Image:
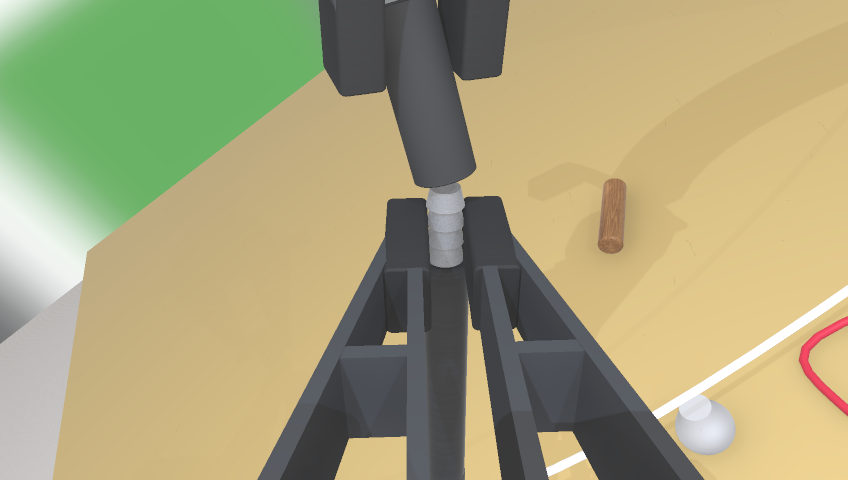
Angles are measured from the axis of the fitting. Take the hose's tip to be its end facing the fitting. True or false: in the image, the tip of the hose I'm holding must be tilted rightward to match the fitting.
False

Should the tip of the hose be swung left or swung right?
It should be swung left.

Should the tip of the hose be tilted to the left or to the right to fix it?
The tip should be tilted to the left.

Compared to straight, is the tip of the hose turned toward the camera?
Yes
